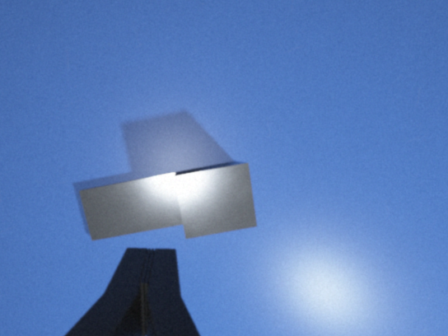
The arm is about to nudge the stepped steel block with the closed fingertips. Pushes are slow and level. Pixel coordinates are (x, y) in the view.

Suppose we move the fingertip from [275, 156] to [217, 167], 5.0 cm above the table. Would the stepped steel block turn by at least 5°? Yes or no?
Yes
